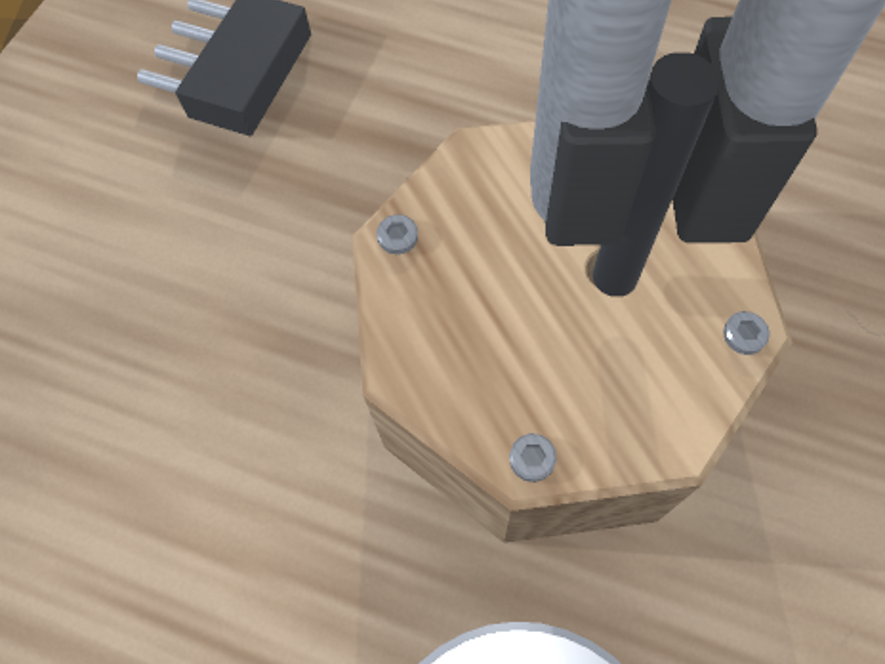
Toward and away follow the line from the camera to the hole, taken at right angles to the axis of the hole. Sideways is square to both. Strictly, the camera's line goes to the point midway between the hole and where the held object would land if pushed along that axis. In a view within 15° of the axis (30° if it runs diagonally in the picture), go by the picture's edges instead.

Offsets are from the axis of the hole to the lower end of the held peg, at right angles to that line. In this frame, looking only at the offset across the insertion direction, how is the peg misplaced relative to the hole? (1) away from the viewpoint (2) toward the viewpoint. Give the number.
2
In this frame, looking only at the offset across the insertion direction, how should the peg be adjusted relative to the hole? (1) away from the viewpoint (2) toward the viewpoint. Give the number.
1
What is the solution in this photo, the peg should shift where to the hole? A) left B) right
A
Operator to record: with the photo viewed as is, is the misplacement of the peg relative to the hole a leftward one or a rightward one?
Rightward
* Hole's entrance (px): (609, 269)
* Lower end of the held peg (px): (615, 276)
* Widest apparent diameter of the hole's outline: 46 px
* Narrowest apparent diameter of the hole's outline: 40 px
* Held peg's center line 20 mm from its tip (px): (638, 209)
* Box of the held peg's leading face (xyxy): [592, 256, 638, 296]
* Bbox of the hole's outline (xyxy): [586, 249, 632, 289]
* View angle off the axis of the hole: 28.5°
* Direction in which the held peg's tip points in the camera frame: [-0.01, 0.44, 0.90]
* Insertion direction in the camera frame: [-0.01, 0.44, 0.90]
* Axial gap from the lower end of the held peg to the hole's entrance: 5.5 mm
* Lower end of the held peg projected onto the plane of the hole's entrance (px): (609, 291)
